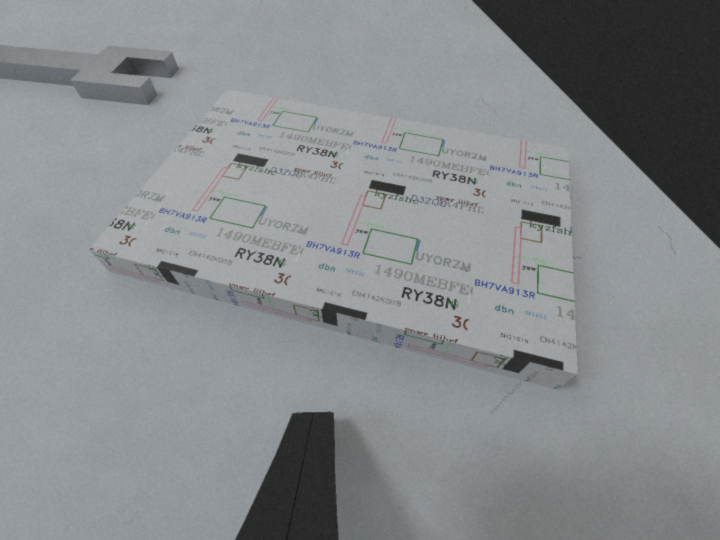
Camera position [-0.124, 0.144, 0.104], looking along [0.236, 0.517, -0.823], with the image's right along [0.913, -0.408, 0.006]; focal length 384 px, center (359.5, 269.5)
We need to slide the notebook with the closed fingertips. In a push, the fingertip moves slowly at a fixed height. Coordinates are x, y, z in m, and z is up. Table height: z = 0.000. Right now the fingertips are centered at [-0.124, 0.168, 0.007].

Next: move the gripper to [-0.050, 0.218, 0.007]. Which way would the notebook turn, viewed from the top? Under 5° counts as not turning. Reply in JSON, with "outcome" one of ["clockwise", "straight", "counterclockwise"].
{"outcome": "counterclockwise"}

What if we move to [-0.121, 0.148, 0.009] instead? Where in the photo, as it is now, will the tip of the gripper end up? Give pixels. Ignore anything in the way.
[360, 504]

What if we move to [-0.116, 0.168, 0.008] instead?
[344, 407]

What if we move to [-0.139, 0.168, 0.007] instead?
[254, 450]
